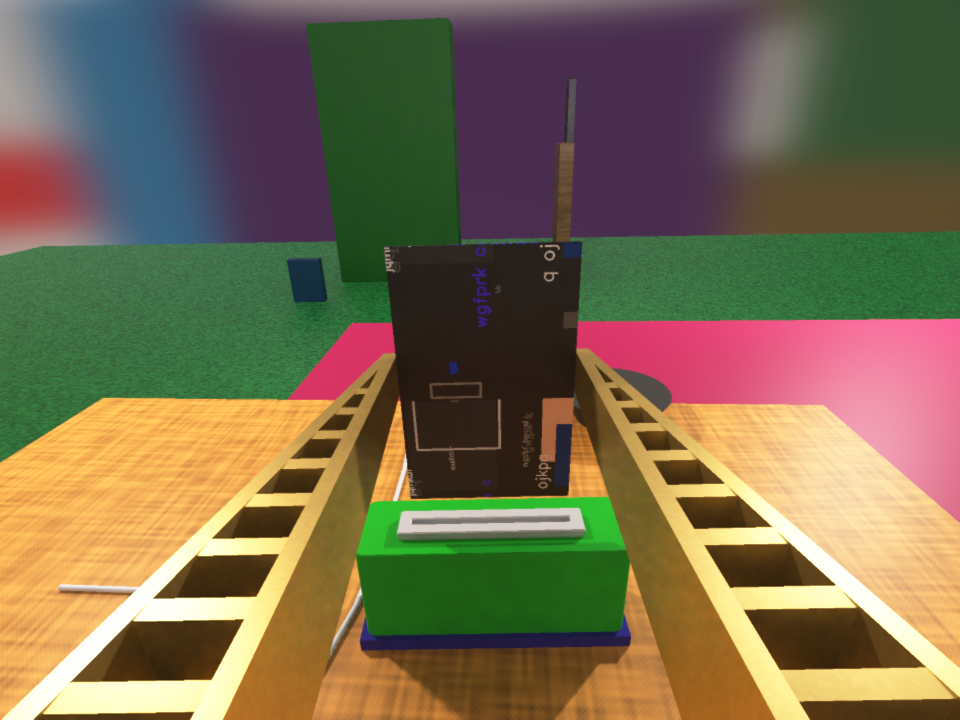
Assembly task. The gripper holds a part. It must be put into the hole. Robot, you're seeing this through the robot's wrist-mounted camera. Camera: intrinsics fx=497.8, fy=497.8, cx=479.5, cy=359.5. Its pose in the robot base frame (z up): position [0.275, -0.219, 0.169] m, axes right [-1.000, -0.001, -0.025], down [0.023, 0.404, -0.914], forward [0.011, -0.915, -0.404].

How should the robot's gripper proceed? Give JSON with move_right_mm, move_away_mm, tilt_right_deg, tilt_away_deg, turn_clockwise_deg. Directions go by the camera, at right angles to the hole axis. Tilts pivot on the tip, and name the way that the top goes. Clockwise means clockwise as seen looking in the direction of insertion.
{"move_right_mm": 0.3, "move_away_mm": 0.3, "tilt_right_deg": 0, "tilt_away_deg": 0, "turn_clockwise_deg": 0}
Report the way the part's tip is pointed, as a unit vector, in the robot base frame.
[0.00, 0.00, -1.00]
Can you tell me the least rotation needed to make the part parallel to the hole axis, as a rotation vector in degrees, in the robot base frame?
[0, 0, 0]
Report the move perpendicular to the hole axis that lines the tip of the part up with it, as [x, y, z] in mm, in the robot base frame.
[-0.3, -0.3, 0.0]
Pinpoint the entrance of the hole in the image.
[490, 519]
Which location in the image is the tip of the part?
[489, 496]
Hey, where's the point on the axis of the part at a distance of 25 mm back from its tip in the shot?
[487, 434]
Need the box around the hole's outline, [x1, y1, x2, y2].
[411, 515, 570, 523]
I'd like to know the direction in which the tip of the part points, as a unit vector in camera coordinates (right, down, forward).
[0.03, 0.91, 0.40]
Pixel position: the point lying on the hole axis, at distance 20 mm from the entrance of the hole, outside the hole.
[489, 473]
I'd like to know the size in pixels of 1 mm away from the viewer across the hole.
2.0
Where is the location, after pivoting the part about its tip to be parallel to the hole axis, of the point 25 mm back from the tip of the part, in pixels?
[488, 434]
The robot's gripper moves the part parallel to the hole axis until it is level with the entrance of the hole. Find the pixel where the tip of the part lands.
[489, 520]
